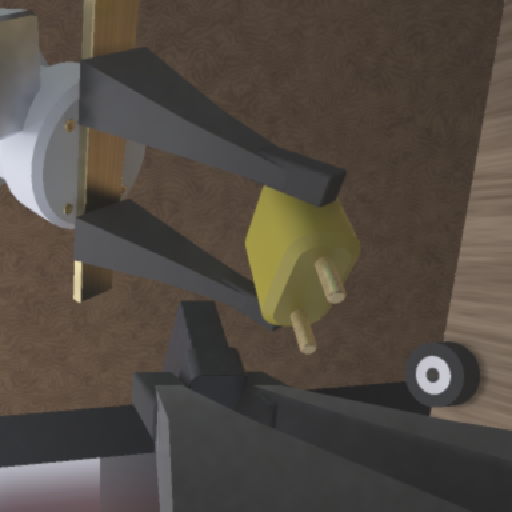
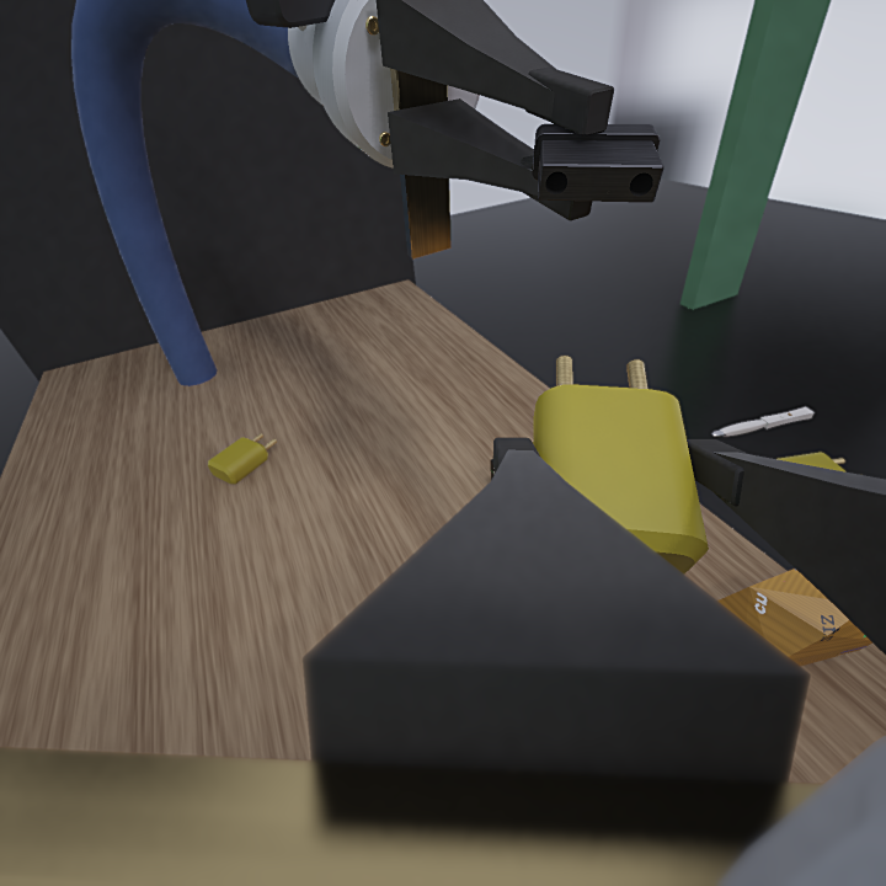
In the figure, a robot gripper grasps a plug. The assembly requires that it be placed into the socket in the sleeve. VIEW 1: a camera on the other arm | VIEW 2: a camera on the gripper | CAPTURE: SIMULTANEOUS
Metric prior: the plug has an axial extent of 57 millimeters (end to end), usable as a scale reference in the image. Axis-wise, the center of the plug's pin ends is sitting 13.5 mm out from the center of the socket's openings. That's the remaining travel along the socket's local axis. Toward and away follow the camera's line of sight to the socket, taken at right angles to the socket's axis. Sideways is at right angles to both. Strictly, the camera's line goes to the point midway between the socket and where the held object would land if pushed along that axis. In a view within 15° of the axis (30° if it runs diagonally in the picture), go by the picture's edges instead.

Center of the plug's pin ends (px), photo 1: [322, 325]
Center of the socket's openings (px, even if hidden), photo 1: [185, 341]
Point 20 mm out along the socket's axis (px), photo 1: [172, 289]
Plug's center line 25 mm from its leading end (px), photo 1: [302, 268]
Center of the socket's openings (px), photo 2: [598, 184]
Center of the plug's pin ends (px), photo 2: [599, 362]
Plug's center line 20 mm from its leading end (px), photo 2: [604, 419]
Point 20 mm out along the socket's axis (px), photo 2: [605, 222]
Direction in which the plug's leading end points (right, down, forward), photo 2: [0.13, -0.81, 0.57]
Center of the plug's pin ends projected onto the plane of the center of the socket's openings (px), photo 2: [595, 332]
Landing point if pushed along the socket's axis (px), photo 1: [340, 362]

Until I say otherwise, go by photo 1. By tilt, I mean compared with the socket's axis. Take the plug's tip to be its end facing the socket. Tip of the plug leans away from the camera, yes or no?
No

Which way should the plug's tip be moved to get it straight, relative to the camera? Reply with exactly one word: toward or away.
away

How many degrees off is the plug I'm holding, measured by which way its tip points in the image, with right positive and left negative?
-5°

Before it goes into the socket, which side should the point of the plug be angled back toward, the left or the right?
It should be angled back toward the right.

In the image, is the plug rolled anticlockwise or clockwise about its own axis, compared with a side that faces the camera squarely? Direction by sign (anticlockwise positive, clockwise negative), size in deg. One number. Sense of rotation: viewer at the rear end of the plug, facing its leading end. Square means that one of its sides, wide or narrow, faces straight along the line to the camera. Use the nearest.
33

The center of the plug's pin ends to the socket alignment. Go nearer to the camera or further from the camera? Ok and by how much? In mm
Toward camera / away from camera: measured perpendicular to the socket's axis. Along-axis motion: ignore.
Nearer, 27 mm

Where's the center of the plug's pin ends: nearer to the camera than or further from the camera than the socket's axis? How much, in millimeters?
Further, 27 mm

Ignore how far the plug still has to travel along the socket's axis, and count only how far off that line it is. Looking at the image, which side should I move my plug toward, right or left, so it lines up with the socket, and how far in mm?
Left, 32 mm

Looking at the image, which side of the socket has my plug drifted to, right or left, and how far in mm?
Right, 32 mm

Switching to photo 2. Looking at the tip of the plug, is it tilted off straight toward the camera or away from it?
Toward

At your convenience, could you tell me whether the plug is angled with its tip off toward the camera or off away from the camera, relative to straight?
Toward
